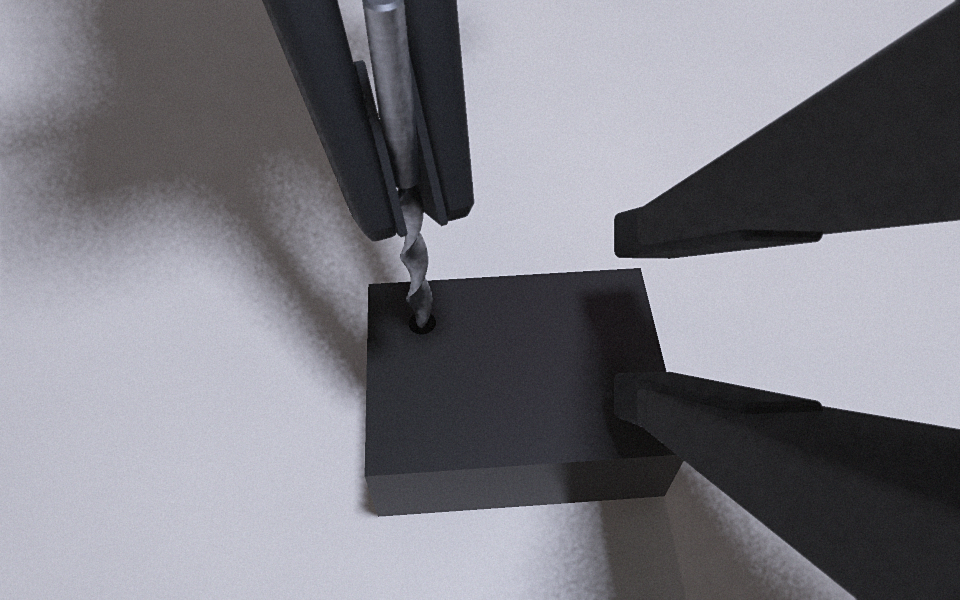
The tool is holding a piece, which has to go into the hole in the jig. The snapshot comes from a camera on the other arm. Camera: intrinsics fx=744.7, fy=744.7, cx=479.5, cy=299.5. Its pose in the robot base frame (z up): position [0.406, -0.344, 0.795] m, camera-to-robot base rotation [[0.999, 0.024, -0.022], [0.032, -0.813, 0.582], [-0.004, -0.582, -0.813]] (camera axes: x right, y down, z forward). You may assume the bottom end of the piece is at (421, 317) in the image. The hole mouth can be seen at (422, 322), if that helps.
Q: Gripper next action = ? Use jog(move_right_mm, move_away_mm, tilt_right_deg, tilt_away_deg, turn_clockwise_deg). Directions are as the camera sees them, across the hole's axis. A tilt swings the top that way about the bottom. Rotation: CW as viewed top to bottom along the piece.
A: jog(0.0, -0.2, 0, 0, 0)
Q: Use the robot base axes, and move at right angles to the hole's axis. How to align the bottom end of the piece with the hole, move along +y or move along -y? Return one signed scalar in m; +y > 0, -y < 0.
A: -0.0001
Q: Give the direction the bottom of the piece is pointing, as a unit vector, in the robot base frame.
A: [0.00, 0.00, -1.00]
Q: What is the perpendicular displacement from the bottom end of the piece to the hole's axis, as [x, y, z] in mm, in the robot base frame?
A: [0.1, -0.1, 0.0]
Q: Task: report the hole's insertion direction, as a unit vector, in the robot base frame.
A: [0.00, 0.00, -1.00]
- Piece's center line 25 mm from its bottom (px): (410, 229)
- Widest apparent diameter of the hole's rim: 28 px
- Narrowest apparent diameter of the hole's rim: 23 px
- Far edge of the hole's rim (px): (420, 311)
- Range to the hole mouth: 14.2 cm
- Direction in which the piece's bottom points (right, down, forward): [0.00, 0.58, 0.81]
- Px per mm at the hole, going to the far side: 4.4
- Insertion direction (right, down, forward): [0.00, 0.58, 0.81]
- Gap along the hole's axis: 0.0016 m
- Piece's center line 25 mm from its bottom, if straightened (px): (410, 229)
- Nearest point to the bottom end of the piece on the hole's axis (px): (421, 318)
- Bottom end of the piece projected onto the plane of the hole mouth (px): (421, 322)
